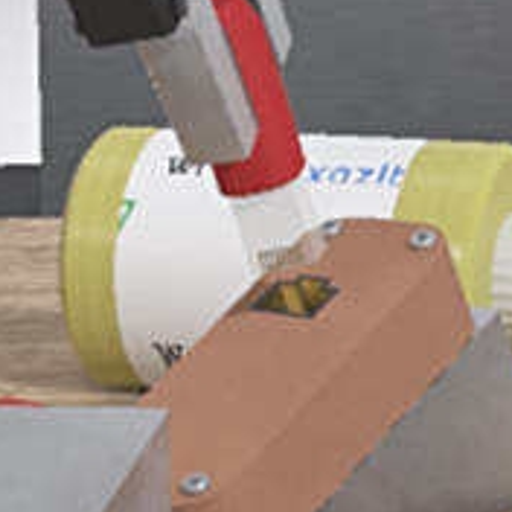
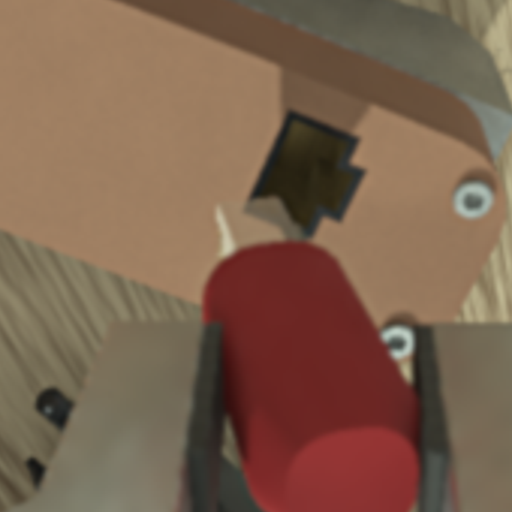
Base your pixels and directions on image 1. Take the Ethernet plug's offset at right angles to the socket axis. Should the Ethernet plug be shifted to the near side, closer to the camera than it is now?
No
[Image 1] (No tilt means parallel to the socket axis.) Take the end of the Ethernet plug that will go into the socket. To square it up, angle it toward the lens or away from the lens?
Away from the lens
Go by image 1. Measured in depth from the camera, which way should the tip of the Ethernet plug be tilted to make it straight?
Away from the camera
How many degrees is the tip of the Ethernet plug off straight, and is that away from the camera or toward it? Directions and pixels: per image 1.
12.5°, toward the camera
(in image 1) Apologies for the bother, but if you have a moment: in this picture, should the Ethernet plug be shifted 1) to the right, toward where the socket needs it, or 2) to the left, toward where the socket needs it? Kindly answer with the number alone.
2
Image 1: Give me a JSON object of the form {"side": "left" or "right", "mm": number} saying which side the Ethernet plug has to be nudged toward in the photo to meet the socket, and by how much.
{"side": "left", "mm": 1.5}
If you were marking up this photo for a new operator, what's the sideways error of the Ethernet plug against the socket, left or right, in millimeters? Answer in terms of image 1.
Right, 1.5 mm
